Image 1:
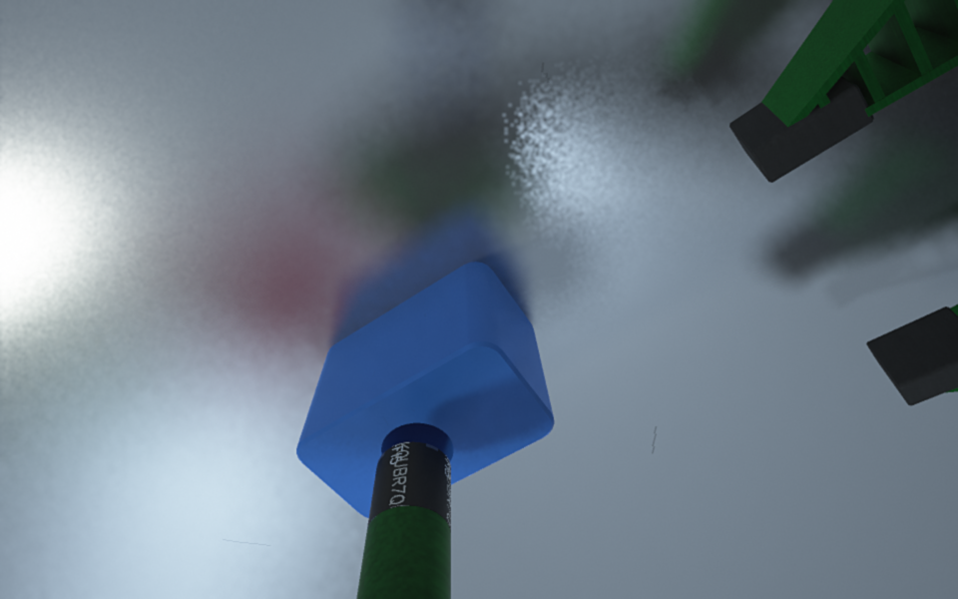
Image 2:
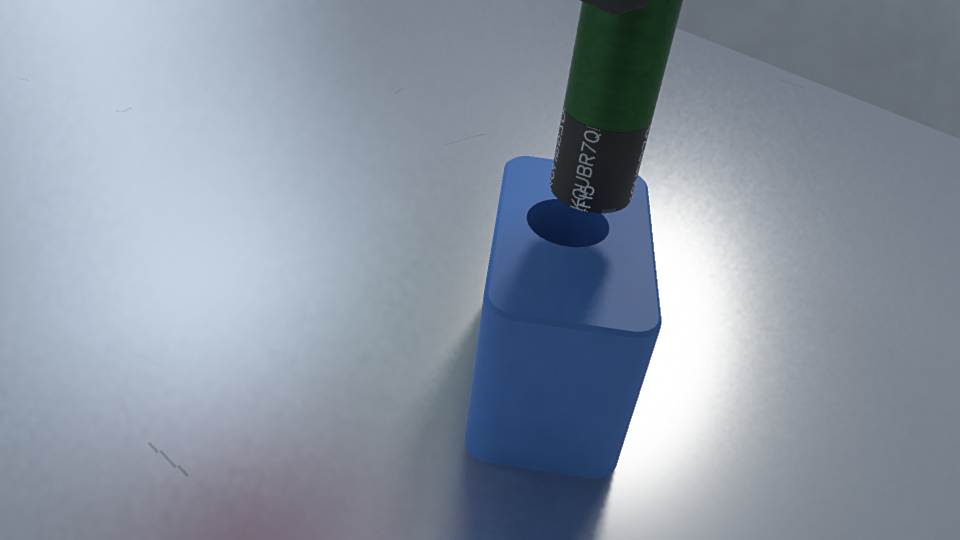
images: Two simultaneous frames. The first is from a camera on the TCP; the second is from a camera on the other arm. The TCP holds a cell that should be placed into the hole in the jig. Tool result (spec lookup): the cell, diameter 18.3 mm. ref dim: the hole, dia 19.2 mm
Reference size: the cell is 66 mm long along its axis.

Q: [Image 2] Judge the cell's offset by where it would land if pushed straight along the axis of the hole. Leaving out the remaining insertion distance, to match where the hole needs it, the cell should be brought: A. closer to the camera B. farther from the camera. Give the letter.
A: B
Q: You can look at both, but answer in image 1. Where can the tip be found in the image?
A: (414, 468)
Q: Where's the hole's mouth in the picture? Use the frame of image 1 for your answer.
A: (417, 450)
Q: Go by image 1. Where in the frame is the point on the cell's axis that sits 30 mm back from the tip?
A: (405, 577)
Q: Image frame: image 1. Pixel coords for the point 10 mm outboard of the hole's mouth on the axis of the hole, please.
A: (415, 479)
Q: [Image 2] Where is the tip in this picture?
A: (590, 190)
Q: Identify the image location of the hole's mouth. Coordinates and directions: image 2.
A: (568, 222)
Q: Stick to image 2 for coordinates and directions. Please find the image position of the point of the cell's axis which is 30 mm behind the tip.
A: (618, 62)
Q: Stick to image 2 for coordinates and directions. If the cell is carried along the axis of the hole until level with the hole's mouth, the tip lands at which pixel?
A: (582, 229)
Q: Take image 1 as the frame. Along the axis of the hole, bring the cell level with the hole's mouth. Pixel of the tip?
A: (416, 439)
